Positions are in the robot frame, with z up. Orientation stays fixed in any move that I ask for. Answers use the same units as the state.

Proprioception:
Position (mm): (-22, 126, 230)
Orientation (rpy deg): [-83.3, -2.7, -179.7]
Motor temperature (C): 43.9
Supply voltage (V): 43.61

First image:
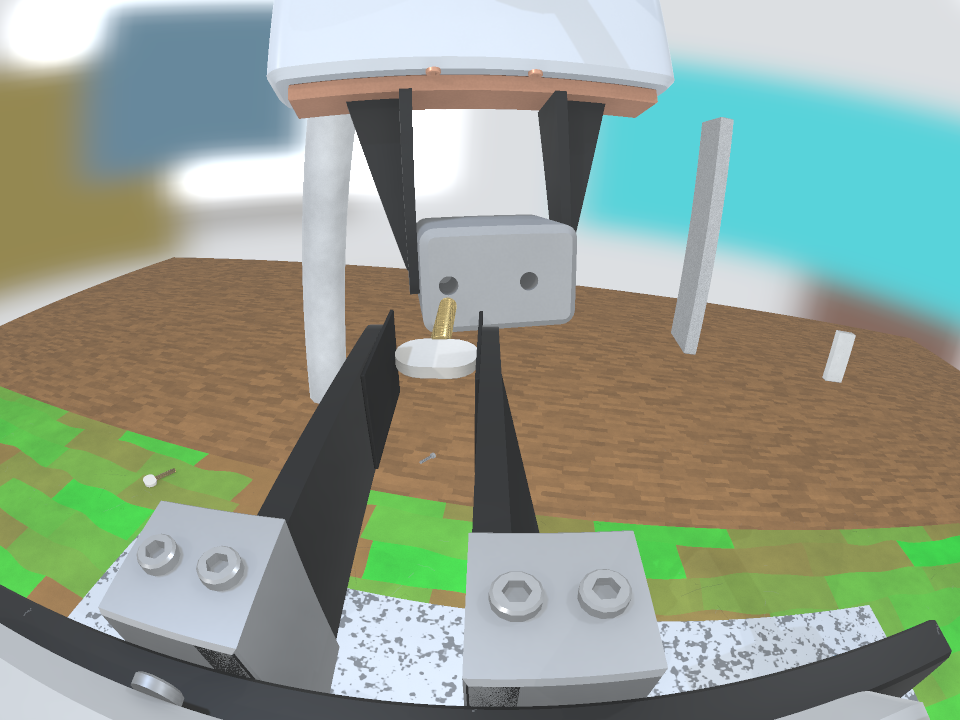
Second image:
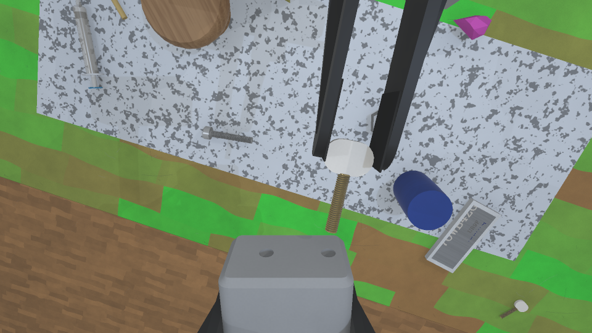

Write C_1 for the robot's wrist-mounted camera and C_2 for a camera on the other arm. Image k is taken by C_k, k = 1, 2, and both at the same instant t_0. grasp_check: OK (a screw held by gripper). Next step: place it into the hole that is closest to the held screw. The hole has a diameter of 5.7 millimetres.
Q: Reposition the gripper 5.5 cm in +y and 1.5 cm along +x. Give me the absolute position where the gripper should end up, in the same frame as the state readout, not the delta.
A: (-7, 181, 230)
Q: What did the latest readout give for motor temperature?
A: 43.9 C
